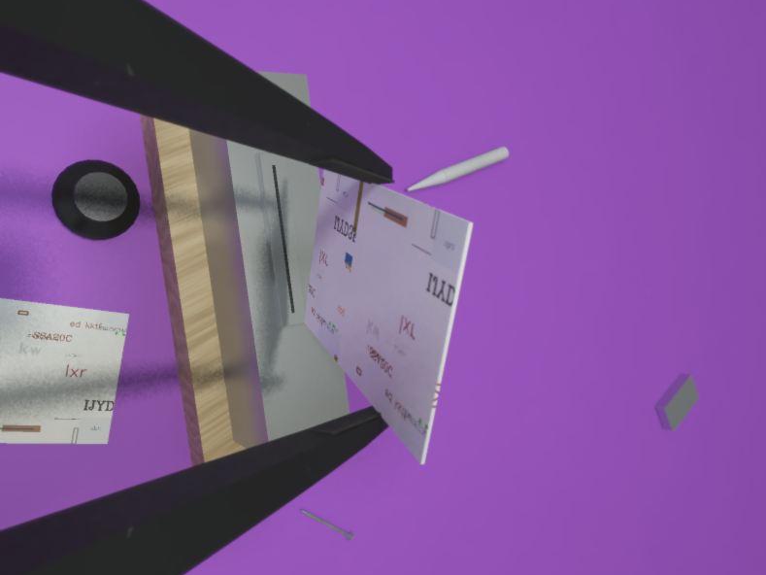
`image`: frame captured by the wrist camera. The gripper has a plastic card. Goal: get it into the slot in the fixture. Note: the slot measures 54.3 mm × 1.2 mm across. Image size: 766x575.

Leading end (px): (314, 245)
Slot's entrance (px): (283, 239)
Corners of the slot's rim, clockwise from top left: (272, 168), (275, 168), (294, 309), (291, 310)
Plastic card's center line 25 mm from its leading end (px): (341, 267)
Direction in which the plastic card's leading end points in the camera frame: [-0.42, -0.31, 0.85]
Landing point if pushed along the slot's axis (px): (284, 250)
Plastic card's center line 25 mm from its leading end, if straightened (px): (353, 240)
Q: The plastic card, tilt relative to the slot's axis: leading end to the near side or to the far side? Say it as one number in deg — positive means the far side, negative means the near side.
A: 11
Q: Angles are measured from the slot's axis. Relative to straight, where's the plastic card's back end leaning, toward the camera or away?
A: It's leaning toward the camera.
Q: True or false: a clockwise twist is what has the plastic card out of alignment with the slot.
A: True
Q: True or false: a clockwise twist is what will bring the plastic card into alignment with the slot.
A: False
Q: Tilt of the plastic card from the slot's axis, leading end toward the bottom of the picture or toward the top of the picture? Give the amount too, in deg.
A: 17° up
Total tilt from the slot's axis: 20°
